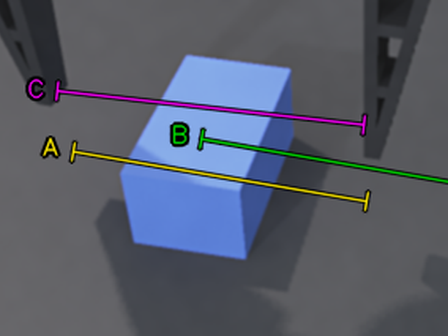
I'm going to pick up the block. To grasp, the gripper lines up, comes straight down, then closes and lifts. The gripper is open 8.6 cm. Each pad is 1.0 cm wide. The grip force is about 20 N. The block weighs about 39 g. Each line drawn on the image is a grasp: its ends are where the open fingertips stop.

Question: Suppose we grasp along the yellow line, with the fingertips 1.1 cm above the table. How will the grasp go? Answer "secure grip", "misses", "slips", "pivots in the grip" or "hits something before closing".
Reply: secure grip
